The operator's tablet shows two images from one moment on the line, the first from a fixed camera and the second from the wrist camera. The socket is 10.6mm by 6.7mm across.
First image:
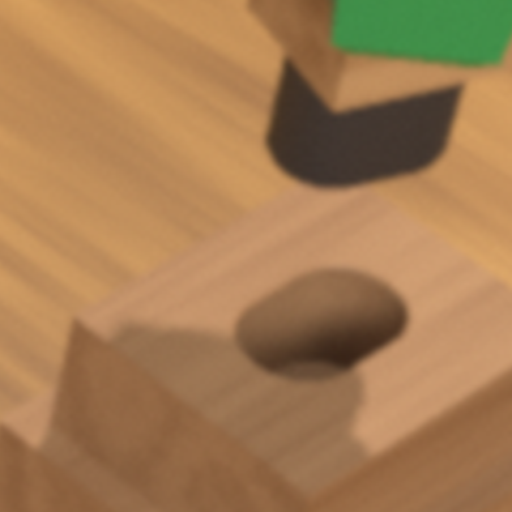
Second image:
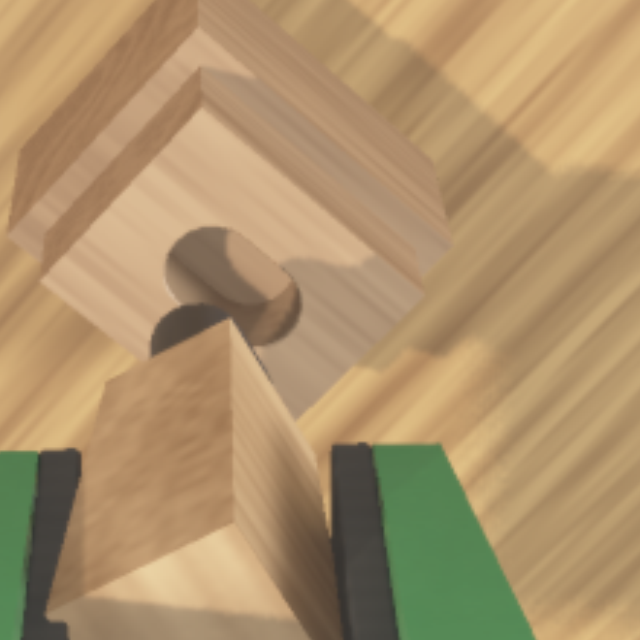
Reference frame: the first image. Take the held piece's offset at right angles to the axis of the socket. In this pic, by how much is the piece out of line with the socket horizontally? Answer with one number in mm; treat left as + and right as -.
+0.7 mm
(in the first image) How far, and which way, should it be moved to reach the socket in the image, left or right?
0.7 mm right
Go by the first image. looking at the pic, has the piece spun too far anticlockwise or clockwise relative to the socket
clockwise
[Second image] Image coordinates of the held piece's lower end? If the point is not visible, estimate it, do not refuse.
(212, 365)
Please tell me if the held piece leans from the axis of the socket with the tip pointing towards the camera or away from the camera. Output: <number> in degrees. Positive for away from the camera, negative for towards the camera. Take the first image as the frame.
-1
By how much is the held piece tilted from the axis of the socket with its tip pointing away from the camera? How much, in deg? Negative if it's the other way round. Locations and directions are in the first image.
-1
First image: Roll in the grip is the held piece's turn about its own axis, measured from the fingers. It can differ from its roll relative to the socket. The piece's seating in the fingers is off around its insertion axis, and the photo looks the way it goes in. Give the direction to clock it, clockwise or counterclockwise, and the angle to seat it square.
clockwise, 29°
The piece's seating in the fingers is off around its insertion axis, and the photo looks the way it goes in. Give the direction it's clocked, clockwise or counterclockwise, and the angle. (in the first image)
counterclockwise, 29°
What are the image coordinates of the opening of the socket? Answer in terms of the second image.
(232, 288)
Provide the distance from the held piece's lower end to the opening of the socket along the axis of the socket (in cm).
1.13
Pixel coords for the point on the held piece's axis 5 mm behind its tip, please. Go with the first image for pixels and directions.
(373, 73)
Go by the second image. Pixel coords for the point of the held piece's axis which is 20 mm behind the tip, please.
(208, 516)
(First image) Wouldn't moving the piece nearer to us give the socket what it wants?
Yes
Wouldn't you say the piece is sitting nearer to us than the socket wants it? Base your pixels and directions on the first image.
No
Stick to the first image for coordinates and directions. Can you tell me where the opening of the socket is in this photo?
(322, 322)
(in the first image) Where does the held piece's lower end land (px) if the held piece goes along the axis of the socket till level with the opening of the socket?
(313, 301)
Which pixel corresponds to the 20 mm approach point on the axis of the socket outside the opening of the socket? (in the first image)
(398, 40)
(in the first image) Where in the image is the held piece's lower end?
(355, 147)
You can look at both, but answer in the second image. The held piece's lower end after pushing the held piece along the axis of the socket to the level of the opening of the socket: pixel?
(210, 294)
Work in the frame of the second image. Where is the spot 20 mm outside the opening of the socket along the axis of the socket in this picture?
(239, 420)
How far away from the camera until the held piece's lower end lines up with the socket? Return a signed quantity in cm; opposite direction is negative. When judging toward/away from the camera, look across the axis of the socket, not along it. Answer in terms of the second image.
-0.04
